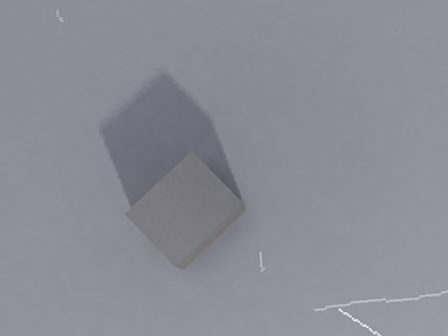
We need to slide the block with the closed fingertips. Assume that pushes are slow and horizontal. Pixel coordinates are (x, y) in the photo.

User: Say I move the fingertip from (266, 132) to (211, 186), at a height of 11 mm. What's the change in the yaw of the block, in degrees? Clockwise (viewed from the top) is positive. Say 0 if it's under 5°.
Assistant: 0
